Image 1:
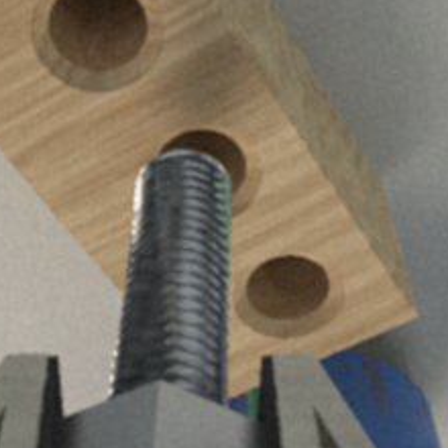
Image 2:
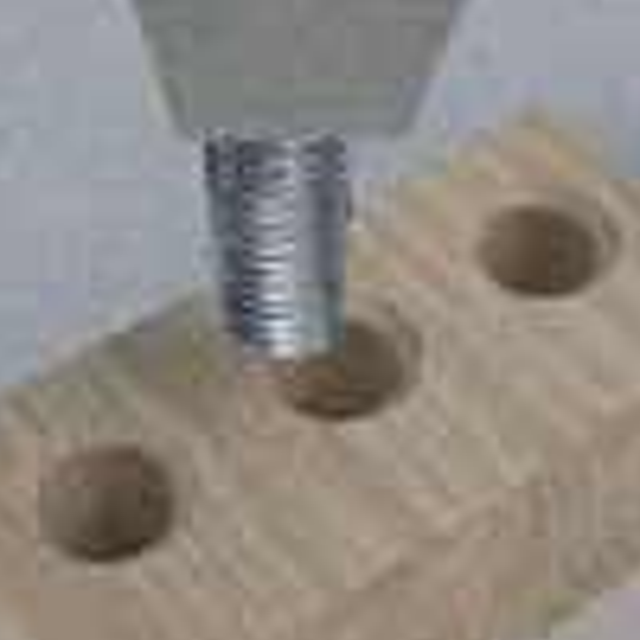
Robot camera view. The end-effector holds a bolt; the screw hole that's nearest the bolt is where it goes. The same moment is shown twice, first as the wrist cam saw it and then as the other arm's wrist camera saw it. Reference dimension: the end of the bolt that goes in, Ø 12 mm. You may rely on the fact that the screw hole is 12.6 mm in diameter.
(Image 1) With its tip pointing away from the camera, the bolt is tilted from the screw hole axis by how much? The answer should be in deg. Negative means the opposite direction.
-1
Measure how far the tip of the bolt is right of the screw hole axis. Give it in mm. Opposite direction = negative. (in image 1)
-2.1
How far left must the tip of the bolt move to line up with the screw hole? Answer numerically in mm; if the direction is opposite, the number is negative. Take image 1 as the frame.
-2.1
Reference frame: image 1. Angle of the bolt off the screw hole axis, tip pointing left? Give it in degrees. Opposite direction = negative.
-3
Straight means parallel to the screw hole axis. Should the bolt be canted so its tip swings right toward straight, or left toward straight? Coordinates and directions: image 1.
Left
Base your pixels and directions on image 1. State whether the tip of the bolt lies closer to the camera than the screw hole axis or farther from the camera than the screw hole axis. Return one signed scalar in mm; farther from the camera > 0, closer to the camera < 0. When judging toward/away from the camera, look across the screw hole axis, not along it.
-5.1
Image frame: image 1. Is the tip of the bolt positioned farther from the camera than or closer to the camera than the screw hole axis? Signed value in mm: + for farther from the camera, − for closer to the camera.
-5.1
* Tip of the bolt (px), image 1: (185, 186)
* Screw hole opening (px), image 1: (201, 176)
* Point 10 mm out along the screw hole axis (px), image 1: (203, 220)
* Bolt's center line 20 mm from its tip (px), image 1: (176, 292)
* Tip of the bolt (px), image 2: (279, 309)
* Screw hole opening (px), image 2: (335, 355)
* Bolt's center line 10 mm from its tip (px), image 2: (279, 236)
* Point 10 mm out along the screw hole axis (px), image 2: (334, 283)
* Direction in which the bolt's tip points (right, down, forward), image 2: [-0.08, 0.57, 0.82]
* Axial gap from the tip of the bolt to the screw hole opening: 9.7 mm
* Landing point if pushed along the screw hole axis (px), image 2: (282, 378)
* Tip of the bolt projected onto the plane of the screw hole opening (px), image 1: (184, 145)
